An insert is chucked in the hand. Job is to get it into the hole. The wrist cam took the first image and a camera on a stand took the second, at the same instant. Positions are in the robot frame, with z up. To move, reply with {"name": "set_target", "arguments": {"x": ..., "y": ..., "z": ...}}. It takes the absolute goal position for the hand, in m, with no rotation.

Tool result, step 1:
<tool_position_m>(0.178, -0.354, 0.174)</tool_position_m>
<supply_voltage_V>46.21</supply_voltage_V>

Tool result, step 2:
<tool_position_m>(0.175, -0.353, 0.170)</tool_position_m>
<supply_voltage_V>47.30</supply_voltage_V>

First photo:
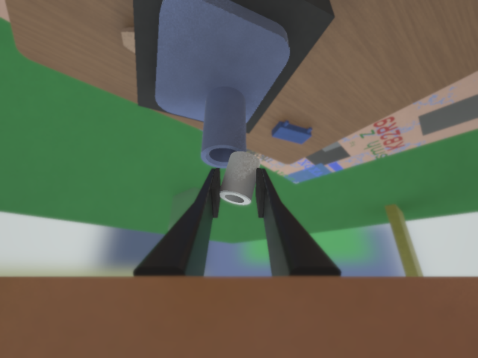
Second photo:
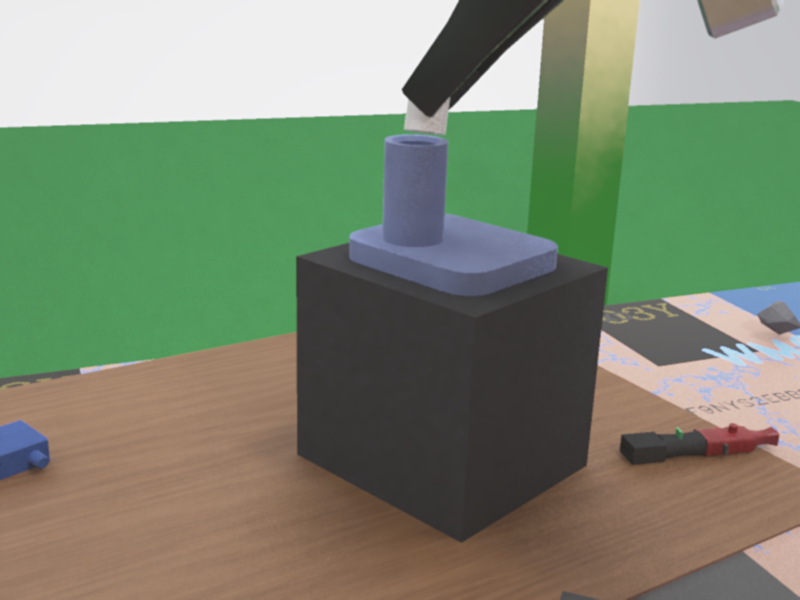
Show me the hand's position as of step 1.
(0.178, -0.354, 0.174)
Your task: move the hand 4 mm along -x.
{"name": "set_target", "arguments": {"x": 0.171, "y": -0.353, "z": 0.170}}
